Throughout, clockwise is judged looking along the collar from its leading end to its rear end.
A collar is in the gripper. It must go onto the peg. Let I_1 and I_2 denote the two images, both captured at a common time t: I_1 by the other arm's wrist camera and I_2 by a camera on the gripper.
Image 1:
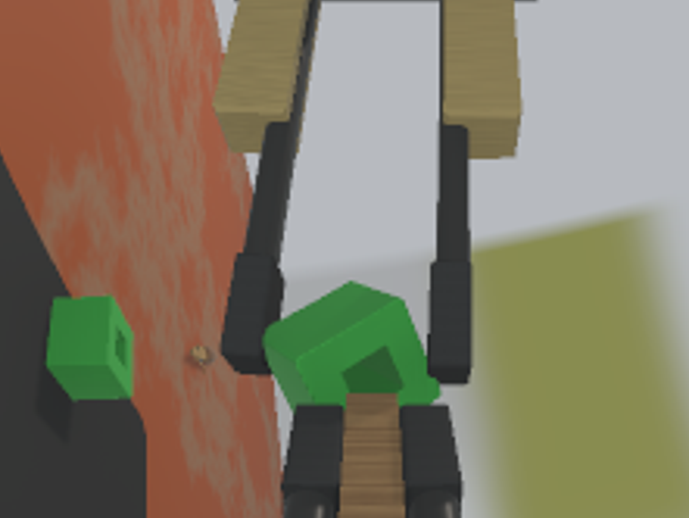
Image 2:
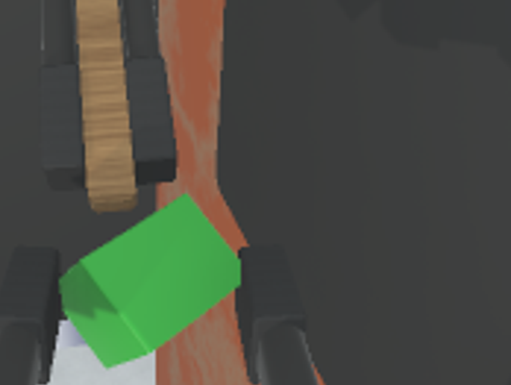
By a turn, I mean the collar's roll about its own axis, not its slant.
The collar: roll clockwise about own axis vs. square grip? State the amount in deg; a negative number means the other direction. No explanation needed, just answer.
-25

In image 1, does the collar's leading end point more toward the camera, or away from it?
Toward
